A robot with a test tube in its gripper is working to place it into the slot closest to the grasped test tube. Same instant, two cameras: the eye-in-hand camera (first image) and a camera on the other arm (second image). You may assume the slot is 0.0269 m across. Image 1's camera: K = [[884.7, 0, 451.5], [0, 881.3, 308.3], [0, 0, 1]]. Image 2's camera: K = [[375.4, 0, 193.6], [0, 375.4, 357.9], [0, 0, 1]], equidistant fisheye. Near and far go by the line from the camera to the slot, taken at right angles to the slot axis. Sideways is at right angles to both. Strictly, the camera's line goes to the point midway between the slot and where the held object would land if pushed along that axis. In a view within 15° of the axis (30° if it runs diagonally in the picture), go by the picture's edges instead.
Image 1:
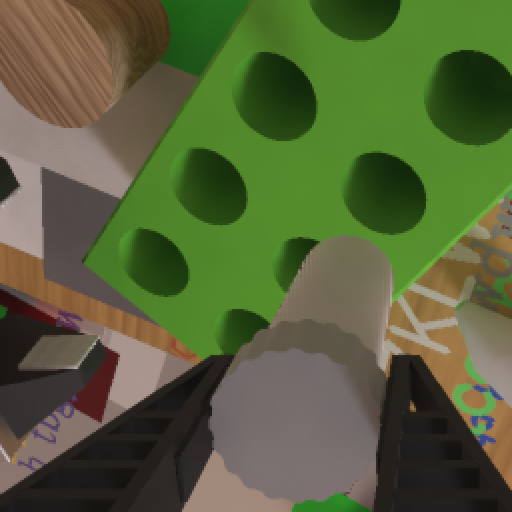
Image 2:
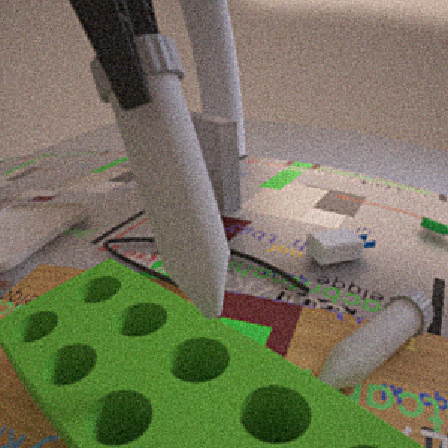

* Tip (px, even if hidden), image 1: [355, 255]
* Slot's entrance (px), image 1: [383, 194]
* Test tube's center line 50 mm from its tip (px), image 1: [333, 320]
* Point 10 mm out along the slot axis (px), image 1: [371, 209]
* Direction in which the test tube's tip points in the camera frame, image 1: [0.00, -0.35, 0.94]
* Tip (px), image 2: [213, 315]
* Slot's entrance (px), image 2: [198, 359]
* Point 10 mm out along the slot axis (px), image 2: [196, 341]
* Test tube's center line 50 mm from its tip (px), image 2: [174, 185]
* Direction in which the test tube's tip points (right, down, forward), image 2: [0.28, 0.86, 0.43]
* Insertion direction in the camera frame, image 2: [0.10, 0.71, 0.70]
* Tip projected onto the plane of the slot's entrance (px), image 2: [216, 359]
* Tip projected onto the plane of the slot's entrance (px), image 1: [384, 217]
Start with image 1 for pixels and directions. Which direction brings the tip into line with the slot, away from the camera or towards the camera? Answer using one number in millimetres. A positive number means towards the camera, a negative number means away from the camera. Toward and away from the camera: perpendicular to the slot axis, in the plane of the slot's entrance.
+6.2
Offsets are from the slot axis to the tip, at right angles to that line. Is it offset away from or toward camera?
Away
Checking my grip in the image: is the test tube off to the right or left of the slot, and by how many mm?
Right, 4.4 mm
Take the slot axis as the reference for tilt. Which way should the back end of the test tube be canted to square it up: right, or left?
It should be canted left.
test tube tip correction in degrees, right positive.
5
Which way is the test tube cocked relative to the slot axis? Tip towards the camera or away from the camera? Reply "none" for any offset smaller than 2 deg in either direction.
Away
